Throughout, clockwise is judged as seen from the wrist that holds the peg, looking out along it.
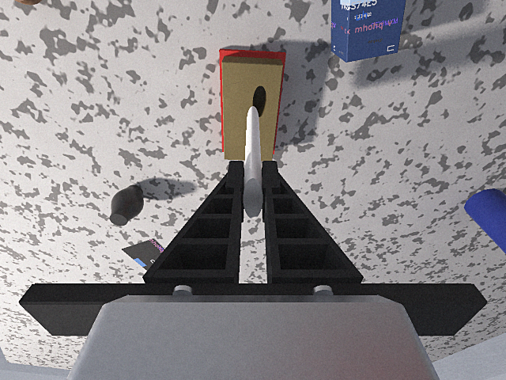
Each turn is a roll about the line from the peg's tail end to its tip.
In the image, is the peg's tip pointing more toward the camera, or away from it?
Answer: away
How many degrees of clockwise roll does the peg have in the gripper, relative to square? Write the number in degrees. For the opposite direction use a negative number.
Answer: 0.0
